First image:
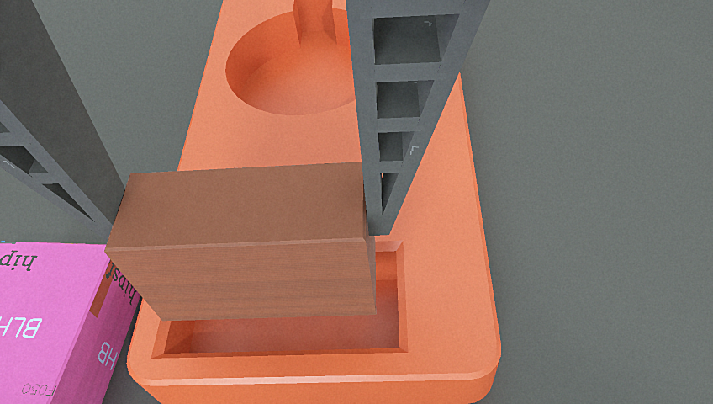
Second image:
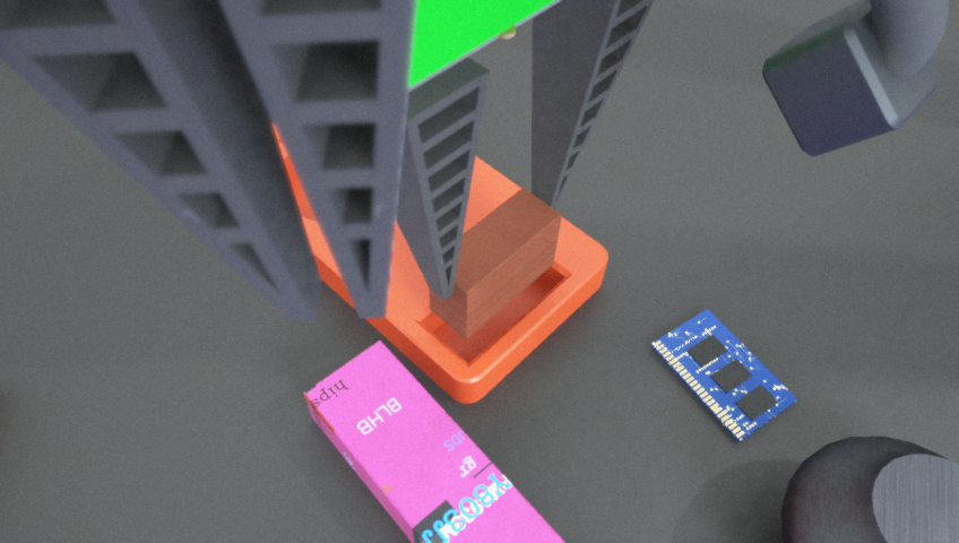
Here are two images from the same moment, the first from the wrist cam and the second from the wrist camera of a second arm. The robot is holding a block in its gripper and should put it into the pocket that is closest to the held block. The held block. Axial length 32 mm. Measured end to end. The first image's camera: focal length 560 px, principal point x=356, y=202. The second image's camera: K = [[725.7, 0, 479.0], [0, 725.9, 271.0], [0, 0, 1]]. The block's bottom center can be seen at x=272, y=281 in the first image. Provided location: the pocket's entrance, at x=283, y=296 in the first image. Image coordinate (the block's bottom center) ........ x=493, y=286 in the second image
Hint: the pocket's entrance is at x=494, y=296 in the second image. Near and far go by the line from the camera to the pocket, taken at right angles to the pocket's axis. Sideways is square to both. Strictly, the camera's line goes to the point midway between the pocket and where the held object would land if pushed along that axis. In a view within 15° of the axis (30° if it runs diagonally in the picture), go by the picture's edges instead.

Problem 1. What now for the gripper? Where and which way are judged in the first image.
It's lined up and straight, so guide it straight in.
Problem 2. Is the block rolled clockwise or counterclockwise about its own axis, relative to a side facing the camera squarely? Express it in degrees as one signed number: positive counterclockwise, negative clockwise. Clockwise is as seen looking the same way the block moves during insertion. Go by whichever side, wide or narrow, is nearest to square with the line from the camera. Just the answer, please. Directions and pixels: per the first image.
-26
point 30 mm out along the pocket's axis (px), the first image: x=255, y=230
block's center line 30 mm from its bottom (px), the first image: x=241, y=208
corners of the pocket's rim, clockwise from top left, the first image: x=182, y=255, x=395, y=246, x=399, y=344, x=160, y=350
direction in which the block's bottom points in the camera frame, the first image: [0.09, 0.60, 0.79]
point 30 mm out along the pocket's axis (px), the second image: x=498, y=251
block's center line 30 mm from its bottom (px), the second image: x=496, y=239
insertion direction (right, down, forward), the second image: [-0.03, 0.59, 0.81]
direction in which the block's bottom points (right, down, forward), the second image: [-0.03, 0.59, 0.81]
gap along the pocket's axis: 7.6 mm
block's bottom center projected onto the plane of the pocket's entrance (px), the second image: x=492, y=297
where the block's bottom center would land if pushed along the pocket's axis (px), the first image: x=278, y=296
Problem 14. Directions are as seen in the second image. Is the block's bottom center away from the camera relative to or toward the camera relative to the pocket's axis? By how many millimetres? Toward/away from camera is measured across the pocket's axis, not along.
toward, 0.8 mm
